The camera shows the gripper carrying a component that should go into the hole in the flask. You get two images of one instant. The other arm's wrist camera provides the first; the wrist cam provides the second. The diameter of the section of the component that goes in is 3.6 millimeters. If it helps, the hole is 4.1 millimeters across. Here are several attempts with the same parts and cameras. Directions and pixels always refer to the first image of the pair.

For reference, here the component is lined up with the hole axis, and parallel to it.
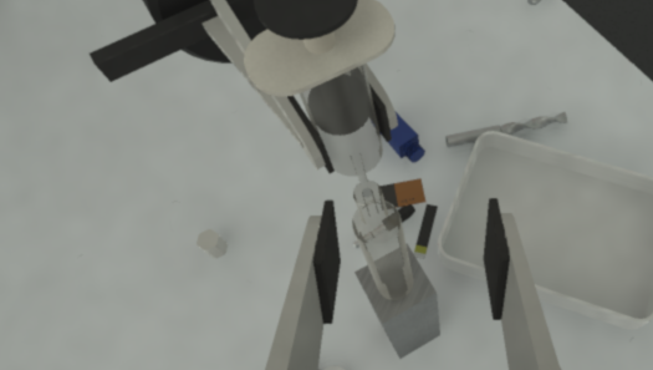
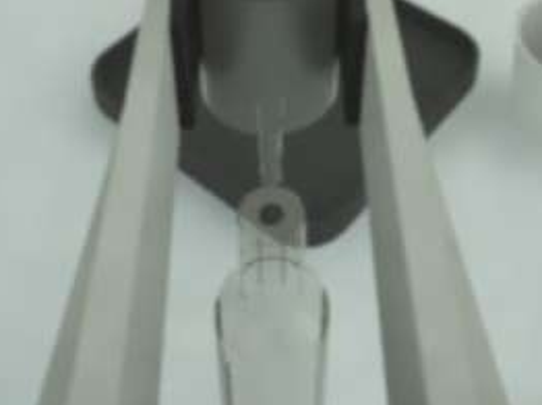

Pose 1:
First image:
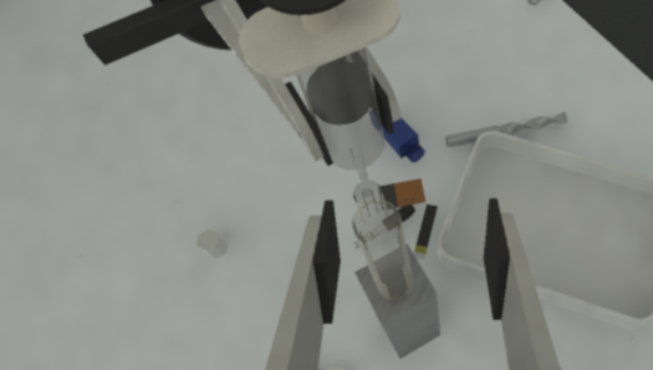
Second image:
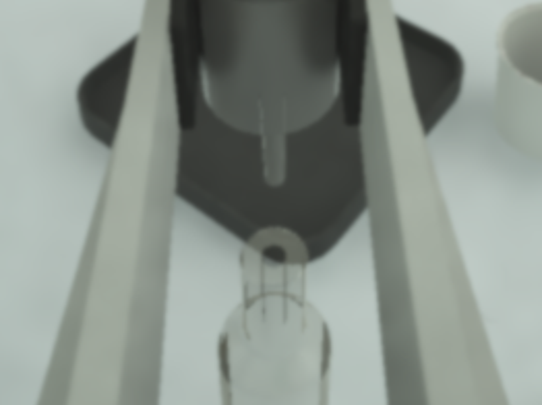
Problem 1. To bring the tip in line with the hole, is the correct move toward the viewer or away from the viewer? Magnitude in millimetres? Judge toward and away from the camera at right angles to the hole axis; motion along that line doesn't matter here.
2.8 mm away

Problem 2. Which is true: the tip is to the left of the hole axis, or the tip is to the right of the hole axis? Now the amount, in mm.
0.4 mm right

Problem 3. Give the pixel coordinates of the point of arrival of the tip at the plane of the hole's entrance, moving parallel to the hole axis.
(370, 198)
